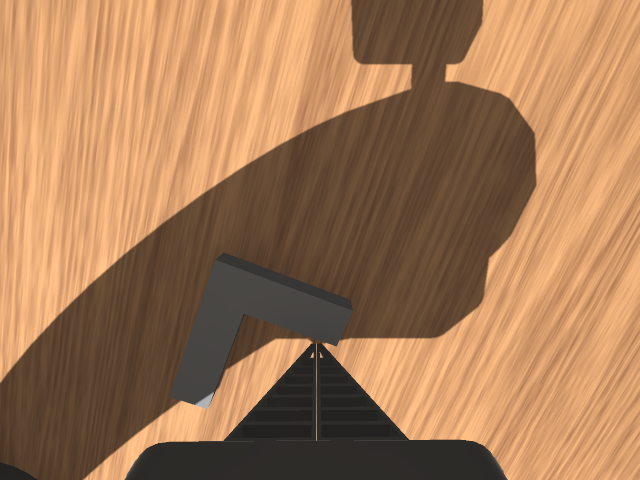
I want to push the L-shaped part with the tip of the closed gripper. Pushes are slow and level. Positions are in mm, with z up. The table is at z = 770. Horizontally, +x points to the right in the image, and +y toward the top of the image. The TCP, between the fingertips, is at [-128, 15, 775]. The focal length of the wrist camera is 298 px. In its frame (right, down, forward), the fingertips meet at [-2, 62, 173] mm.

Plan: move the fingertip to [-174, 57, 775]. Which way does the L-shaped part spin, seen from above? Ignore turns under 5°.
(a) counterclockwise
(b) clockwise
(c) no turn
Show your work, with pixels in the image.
The push goes from [316, 347] to [232, 278].
In the image, it goes mostly left.
The center of mass is at [246, 322].
The push's line passes above the center of mass.
Pushing left, above the center of mass, turns it counterclockwise.
Answer: a

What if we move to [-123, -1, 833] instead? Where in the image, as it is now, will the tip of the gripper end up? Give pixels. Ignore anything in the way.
[329, 465]

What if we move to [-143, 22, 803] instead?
[286, 367]

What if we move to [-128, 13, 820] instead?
[316, 410]

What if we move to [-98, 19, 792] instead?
[374, 358]
